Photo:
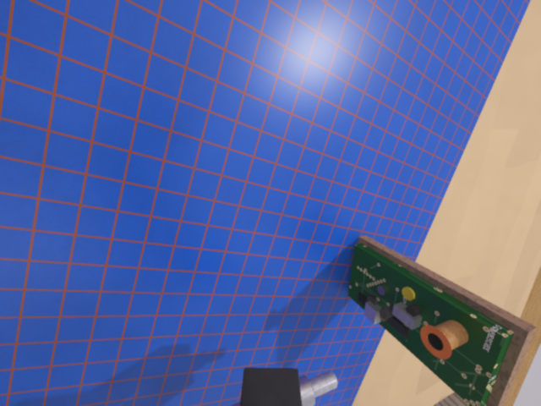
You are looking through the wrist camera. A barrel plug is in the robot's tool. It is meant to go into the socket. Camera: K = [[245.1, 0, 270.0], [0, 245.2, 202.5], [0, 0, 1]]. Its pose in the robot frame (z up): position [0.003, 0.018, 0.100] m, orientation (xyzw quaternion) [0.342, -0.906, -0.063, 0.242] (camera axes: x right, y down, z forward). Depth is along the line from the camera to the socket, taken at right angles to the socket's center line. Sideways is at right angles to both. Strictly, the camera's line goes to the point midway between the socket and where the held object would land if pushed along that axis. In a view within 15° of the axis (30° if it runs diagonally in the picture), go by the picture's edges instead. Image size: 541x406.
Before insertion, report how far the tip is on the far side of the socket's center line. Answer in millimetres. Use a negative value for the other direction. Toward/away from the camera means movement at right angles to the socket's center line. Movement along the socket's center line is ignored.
20
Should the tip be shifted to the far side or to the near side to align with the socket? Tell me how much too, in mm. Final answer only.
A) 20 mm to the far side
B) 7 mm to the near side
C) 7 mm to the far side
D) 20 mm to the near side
D
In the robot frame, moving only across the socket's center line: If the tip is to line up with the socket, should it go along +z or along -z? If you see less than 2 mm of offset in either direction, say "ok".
+z
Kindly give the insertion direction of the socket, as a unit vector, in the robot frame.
[-0.72, -0.70, 0.00]
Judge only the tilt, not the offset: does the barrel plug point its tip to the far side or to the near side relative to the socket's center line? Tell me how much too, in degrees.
near side, 2.9°
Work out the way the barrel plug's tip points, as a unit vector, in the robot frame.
[-0.69, -0.72, 0.04]
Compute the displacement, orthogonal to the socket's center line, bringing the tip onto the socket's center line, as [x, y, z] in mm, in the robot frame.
[11.4, -11.8, 12.6]
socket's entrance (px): (435, 341)
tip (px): (334, 378)
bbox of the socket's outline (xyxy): [427, 333, 443, 350]
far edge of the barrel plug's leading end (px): (332, 379)
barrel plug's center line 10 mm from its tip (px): (311, 388)
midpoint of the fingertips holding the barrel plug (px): (270, 393)
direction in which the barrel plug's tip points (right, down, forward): [0.93, -0.13, 0.34]
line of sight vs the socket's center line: 45.1°
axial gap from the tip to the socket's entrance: 33 mm
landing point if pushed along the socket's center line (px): (397, 349)
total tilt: 3.1°
